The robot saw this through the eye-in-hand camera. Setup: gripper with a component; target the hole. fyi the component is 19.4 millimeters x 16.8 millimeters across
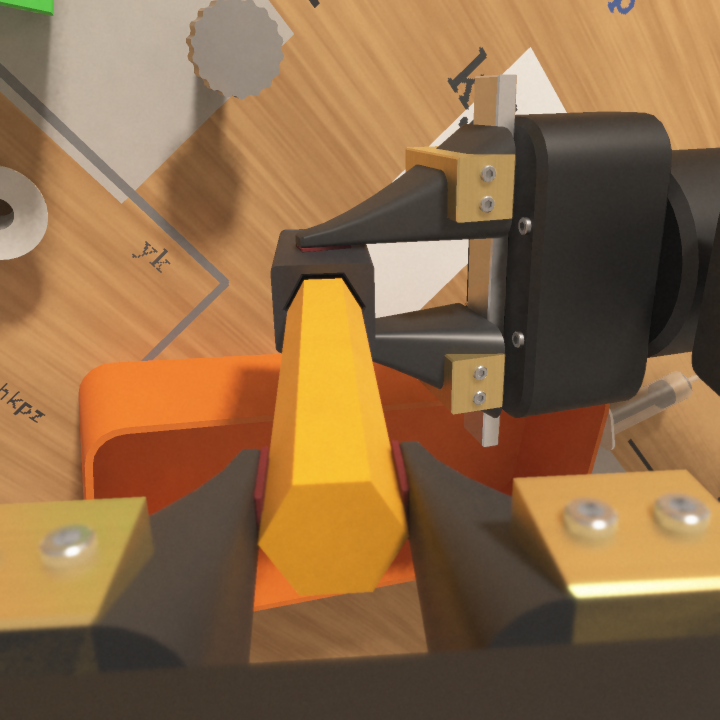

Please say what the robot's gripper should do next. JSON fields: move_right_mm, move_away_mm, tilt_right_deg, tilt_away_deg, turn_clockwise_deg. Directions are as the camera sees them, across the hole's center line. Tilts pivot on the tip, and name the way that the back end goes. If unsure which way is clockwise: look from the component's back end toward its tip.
{"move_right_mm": 0.0, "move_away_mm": 0.0, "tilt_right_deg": 0, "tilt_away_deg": 0, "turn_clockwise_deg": 0}

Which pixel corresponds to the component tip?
[324, 310]

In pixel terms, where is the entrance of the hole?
[324, 308]

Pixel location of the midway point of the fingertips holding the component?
[330, 466]

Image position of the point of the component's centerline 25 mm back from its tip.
[325, 341]

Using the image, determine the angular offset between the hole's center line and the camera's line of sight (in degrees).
17

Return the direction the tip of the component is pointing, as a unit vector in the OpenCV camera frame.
[-0.06, -0.35, 0.93]

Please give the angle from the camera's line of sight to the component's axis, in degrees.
17

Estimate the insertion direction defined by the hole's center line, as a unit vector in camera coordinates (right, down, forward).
[-0.06, -0.35, 0.93]

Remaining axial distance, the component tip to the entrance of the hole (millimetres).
1 mm

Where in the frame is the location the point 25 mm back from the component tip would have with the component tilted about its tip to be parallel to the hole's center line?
[325, 341]

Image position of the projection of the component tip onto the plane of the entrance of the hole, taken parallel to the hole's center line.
[324, 308]
